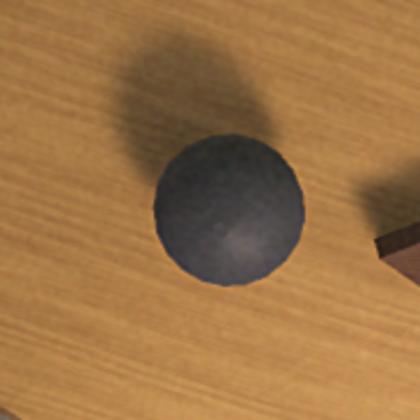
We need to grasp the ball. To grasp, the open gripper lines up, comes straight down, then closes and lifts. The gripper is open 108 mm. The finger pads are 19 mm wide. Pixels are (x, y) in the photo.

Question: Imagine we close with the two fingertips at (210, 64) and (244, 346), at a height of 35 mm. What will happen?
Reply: It's held firmly, and lifts cleanly.
